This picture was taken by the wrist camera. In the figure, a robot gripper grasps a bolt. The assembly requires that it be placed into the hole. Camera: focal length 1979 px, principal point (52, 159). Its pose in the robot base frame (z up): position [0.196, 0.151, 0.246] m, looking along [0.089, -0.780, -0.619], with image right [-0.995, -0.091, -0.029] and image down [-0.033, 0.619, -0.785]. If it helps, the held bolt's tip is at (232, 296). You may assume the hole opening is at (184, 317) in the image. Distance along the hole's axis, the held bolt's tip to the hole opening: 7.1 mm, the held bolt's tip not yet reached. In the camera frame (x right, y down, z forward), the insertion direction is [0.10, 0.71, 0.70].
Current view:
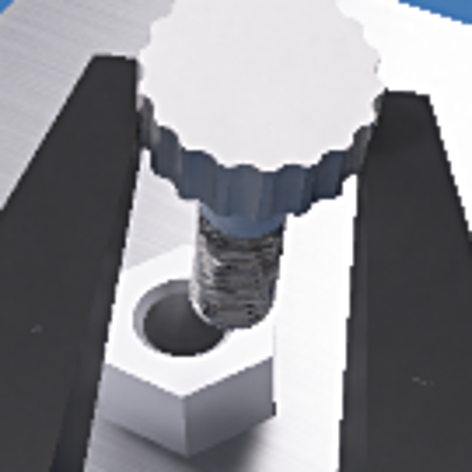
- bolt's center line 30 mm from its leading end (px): (257, 97)
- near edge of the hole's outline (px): (186, 350)
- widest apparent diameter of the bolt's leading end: 84 px
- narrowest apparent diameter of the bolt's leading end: 71 px
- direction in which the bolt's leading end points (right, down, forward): [0.01, 0.58, 0.81]
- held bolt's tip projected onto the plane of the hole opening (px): (235, 345)
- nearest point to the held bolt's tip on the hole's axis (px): (180, 267)
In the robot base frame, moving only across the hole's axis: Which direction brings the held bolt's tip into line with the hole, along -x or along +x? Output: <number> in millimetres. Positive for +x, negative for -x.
+5
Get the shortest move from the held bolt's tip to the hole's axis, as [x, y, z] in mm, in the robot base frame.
[4.9, -3.5, 0.1]
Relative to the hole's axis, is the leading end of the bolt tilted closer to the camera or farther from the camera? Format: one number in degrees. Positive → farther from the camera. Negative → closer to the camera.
+9.9
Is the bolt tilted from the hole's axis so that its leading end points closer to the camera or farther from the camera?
farther
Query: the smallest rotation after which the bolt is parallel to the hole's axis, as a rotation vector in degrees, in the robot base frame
[9, 6, -1]
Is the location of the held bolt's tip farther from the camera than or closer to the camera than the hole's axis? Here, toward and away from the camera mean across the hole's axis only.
closer
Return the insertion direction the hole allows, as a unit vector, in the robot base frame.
[-0.07, -0.12, -0.99]
